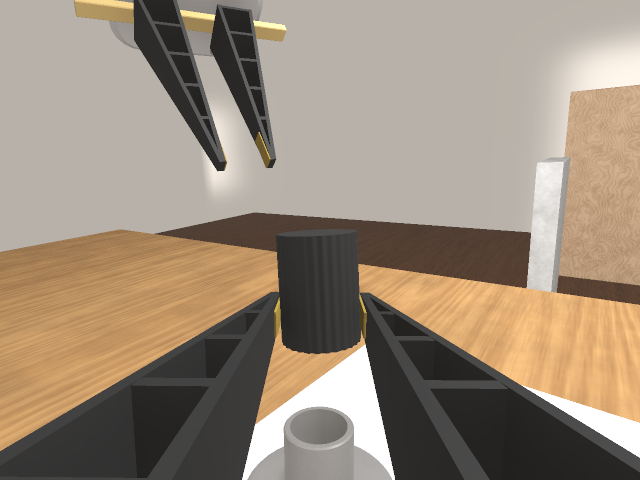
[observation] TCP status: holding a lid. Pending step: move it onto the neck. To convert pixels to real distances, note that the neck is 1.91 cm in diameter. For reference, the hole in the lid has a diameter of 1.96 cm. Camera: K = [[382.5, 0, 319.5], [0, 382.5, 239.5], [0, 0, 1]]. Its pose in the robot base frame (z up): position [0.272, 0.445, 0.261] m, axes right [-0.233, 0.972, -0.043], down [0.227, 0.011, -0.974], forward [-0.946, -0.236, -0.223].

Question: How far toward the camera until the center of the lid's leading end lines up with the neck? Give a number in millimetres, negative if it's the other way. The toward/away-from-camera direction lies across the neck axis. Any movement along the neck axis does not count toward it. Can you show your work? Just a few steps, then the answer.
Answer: Leading end at (321, 338), neck at (318, 425)
Gap along the axis ≈ 19.6 mm
Pushed straight on, it lands at (322, 400)
Its miss has a component of 25.2 px away from the camera
Scale that way ≈ 2.0 px/mm
Offset = 25.2 / 2.0 = 12.6 mm
Answer: 12.6
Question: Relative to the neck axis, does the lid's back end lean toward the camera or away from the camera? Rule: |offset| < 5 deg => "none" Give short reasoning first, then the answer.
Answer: If it were straight, the lid would be seen about 68° from end-on
It's seen about 70° from end-on
Its back end leans 70 - 68 = 2° away from the camera, so its leading end points toward the camera
Answer: none
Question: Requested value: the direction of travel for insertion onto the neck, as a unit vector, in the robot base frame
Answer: [0.10, -0.01, -0.99]
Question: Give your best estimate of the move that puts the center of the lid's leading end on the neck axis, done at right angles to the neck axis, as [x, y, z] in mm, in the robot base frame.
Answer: [12.5, 2.1, 1.2]
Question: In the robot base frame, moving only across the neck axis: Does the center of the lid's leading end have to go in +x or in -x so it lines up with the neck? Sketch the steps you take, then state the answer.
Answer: Move right ≈ -1.0 mm, along [-0.24, 0.97, -0.03]
Move away from the camera ≈ -12.6 mm, along [-0.97, -0.24, -0.10]
x: -1.0 × -0.24 + -12.6 × -0.97 = 12.5 mm
Answer: +x
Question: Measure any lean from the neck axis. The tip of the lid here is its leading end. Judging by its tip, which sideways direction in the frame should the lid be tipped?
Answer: Left
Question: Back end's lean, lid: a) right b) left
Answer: b
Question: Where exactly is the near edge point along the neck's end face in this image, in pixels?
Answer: (318, 449)
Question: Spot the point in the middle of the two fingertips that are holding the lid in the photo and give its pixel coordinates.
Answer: (320, 303)
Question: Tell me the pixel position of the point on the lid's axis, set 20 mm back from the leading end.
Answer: (318, 272)
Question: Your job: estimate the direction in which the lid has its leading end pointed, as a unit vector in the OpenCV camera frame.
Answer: [0.05, 0.99, 0.10]
